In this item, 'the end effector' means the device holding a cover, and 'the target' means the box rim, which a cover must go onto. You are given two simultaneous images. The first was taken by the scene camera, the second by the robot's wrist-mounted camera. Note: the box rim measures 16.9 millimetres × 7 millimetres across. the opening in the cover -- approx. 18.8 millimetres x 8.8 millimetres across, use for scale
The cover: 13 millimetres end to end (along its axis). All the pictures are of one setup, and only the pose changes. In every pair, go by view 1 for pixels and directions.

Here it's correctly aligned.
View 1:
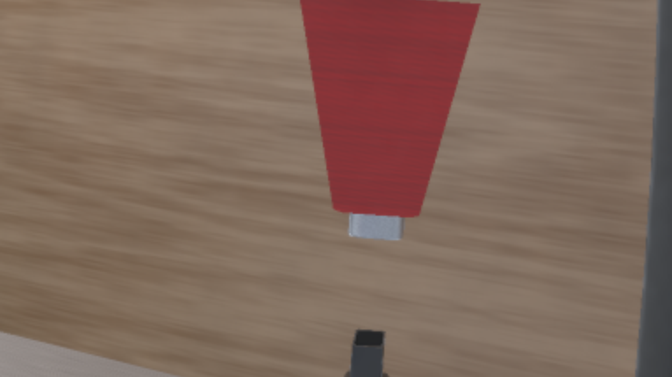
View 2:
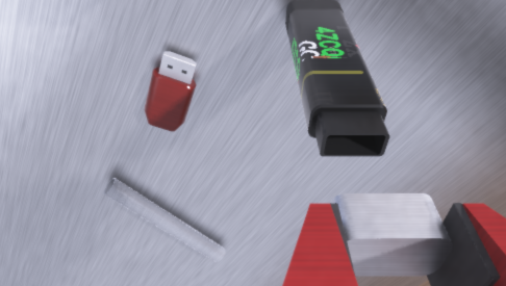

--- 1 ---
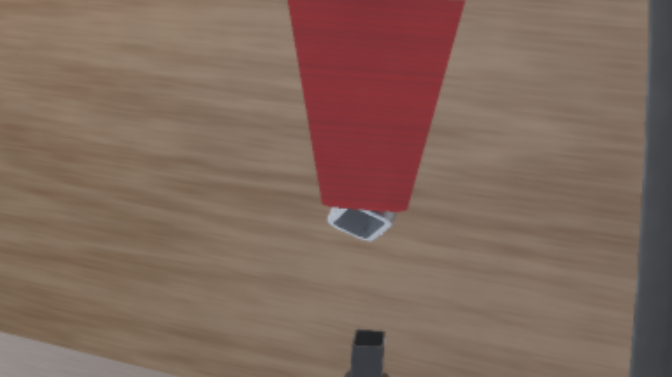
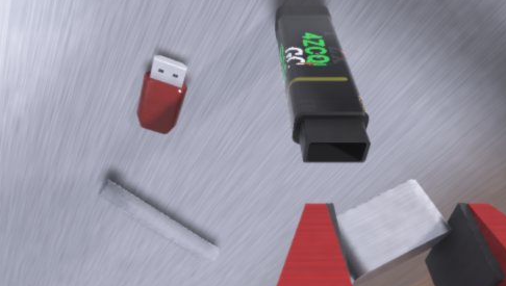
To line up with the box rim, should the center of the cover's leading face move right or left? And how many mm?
Right, 4.3 mm
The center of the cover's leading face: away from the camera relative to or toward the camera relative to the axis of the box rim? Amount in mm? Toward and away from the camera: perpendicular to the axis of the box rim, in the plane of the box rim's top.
Away, 1.4 mm
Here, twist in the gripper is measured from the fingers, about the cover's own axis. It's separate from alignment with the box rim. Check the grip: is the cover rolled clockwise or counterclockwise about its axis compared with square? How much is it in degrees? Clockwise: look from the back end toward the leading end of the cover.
Counterclockwise, 8 degrees

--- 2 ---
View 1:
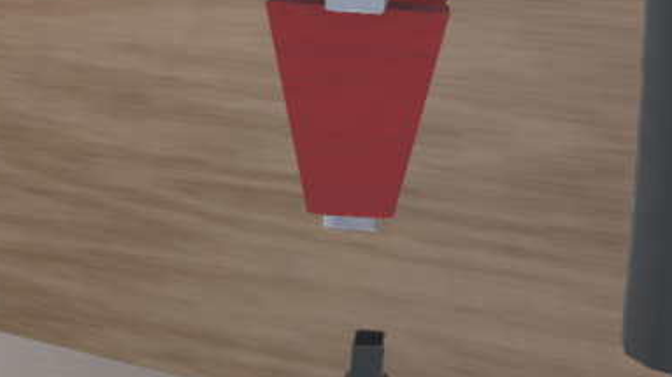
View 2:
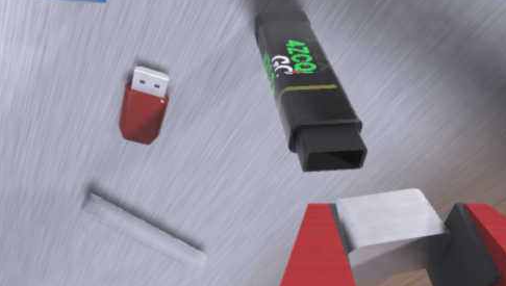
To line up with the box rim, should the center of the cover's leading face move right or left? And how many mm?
Right, 5.7 mm
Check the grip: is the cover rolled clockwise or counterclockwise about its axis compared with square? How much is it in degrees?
0 degrees
